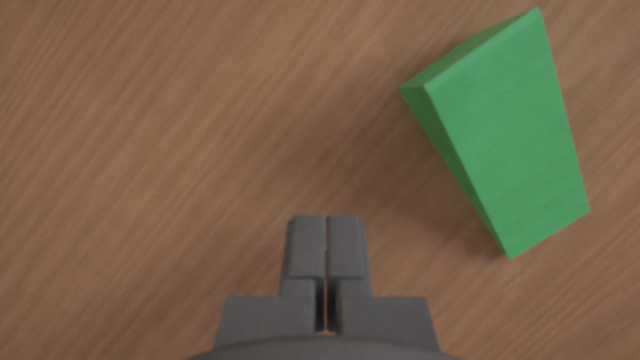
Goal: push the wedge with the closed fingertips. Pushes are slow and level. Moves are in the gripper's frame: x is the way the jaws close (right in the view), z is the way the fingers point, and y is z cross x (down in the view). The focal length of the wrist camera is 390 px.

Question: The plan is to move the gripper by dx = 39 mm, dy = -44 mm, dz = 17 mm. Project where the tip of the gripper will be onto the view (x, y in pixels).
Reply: (471, 77)

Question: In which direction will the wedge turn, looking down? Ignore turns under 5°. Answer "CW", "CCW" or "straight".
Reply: CW

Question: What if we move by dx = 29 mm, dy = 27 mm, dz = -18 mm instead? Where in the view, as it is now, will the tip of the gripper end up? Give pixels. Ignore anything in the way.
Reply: (424, 357)

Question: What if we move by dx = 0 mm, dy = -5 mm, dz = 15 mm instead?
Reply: (325, 197)
